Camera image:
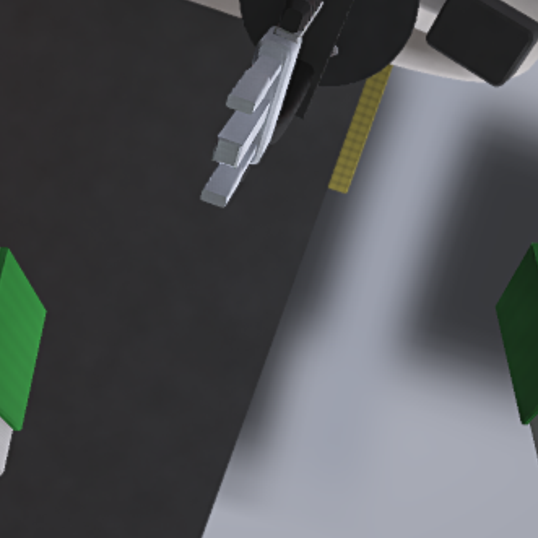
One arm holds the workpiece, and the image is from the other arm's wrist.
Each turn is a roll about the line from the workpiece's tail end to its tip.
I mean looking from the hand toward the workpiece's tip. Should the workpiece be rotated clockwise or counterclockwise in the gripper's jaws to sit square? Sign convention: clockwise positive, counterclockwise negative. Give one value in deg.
-4
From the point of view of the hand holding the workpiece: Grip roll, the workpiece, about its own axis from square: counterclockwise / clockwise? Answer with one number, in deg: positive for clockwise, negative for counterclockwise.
4
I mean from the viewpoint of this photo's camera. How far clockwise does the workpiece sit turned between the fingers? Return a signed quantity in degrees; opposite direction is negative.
-4
